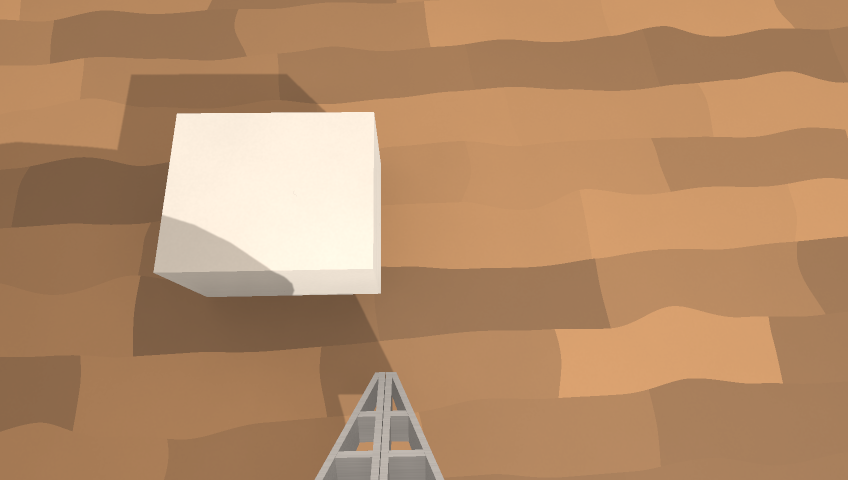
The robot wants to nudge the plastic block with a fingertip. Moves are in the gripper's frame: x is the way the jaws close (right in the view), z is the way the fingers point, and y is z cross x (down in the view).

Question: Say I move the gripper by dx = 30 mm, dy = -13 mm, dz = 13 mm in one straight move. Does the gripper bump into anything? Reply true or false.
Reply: false
